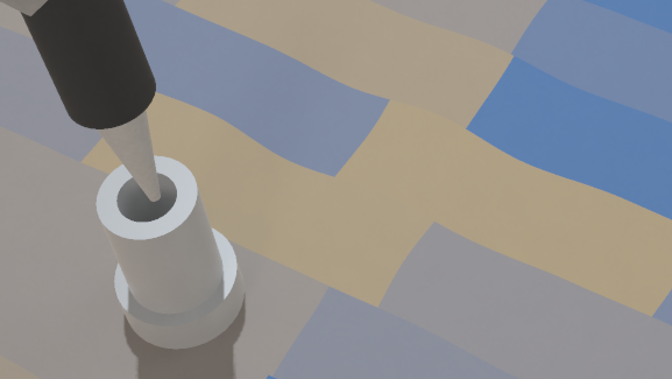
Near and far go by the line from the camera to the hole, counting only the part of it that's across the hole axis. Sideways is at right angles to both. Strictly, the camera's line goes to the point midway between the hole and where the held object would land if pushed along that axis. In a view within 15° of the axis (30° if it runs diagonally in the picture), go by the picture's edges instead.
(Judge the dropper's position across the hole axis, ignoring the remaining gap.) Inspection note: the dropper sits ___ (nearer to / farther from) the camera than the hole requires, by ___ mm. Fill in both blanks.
Nearer to, 7.6 mm

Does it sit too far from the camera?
No.

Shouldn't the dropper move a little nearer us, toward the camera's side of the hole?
No

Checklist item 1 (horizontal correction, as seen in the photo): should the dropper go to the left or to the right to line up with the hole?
Left

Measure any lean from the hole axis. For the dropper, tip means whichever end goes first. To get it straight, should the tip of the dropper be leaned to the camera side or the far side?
Lean it 6° to the far side.

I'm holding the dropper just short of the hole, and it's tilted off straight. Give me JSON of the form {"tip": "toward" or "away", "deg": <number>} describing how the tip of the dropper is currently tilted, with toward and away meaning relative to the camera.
{"tip": "toward", "deg": 6}

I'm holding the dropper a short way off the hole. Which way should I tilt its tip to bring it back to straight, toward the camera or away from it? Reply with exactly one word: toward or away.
away

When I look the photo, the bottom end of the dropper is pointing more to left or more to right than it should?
right

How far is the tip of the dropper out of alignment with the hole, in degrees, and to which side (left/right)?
2 degrees, right
